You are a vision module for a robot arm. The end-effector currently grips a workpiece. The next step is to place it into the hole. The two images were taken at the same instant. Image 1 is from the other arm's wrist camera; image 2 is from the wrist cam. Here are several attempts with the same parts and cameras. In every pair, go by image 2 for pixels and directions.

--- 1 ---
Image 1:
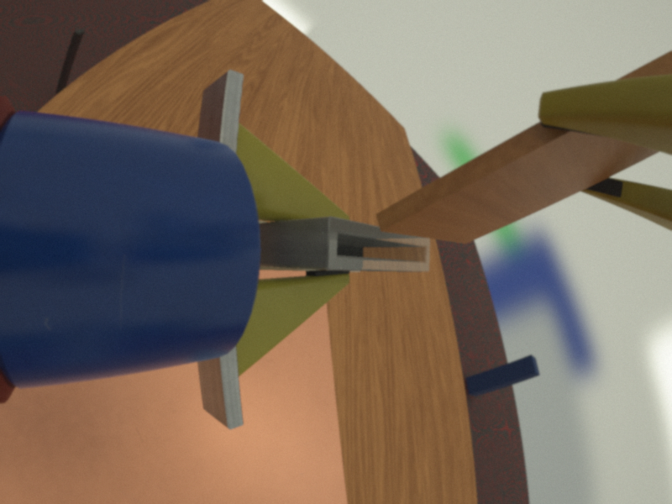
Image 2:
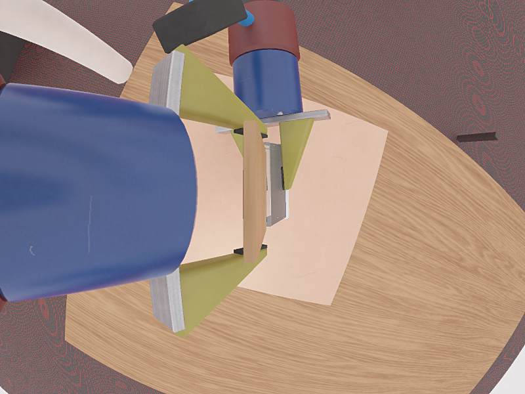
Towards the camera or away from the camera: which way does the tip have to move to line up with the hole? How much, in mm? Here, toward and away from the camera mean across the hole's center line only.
Away, 5.9 mm
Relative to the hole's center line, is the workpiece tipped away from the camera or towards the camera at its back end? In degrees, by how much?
Towards, 21°
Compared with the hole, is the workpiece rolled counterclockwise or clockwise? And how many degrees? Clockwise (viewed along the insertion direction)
0°
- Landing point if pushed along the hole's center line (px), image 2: (269, 189)

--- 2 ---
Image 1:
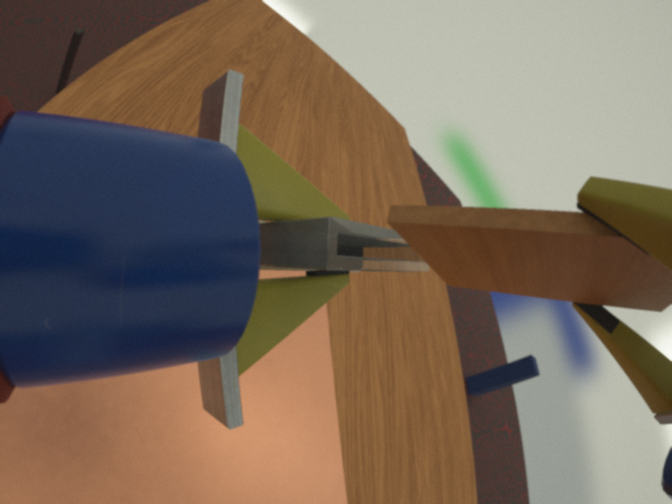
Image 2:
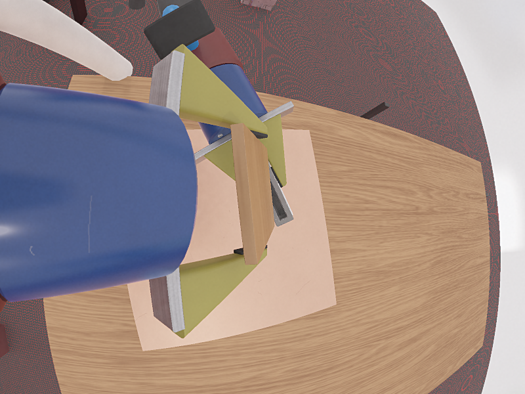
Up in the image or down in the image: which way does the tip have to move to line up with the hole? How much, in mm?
Up, 2.7 mm
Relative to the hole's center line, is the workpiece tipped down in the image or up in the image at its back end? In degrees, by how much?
Down, 3°
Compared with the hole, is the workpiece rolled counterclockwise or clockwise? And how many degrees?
Clockwise, 19°
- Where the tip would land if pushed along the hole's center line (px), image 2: (268, 187)

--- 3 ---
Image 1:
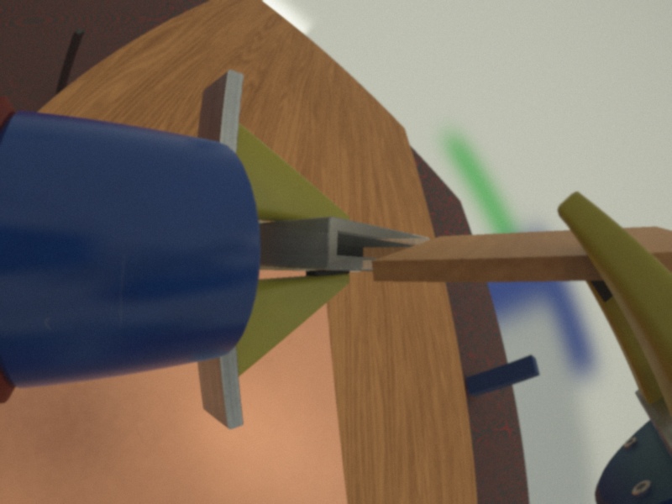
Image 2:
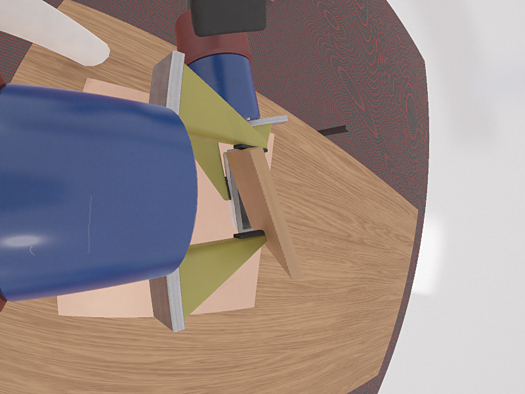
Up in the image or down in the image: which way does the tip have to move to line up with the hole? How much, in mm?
Down, 2.9 mm
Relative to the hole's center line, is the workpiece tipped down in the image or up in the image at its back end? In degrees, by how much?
Down, 4°
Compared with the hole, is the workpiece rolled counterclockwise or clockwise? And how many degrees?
Counterclockwise, 12°
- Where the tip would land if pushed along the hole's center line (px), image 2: (239, 188)

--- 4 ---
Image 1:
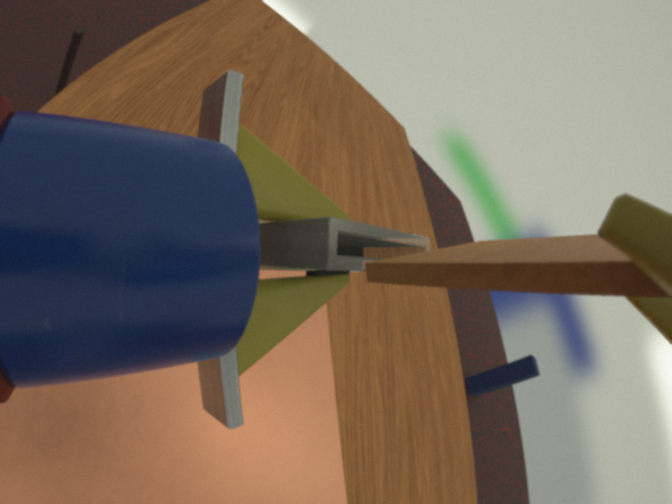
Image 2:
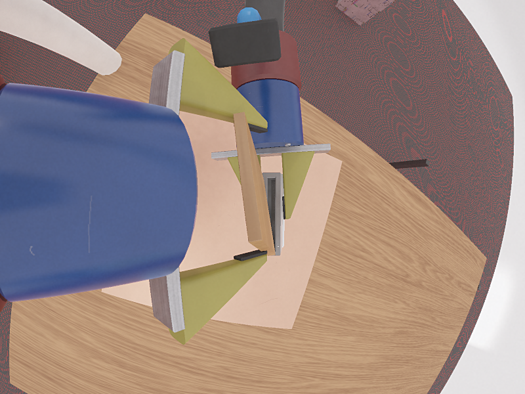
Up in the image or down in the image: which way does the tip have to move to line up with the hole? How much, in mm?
Down, 0.1 mm
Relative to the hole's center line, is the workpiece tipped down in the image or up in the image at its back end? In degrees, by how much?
Up, 18°
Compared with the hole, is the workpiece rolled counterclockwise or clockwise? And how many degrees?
Counterclockwise, 10°
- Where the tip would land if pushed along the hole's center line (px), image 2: (268, 214)

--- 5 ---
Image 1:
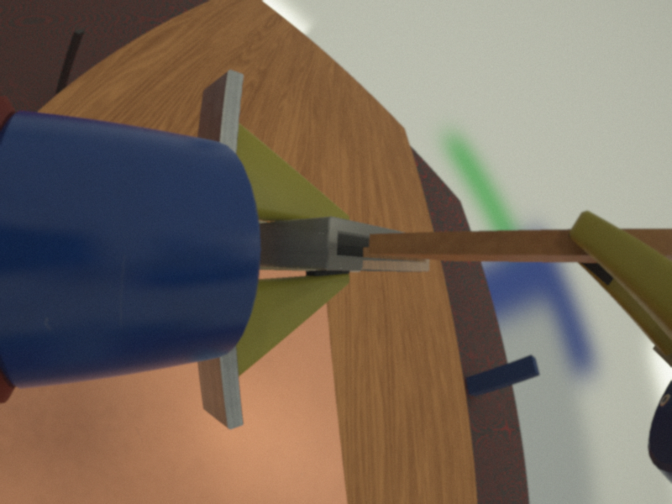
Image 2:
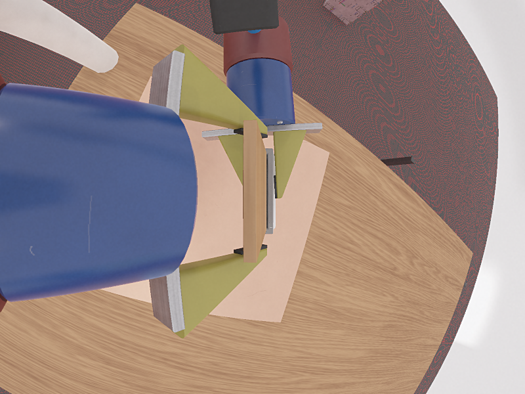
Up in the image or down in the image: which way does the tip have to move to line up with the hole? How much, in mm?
0.0 mm
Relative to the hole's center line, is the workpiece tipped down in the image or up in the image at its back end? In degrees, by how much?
0°
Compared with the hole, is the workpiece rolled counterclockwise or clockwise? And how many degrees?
0°
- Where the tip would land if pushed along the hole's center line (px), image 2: (263, 191)
